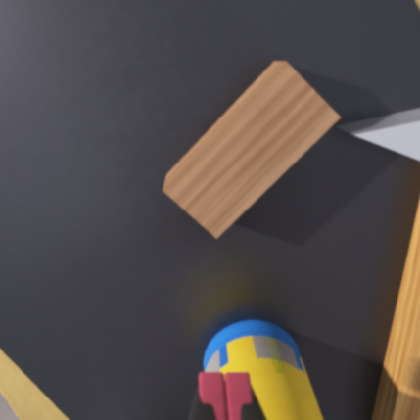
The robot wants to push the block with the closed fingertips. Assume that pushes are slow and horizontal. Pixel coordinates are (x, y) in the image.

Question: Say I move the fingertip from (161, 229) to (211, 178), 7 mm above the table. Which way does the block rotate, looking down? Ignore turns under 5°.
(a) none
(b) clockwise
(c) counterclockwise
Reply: a
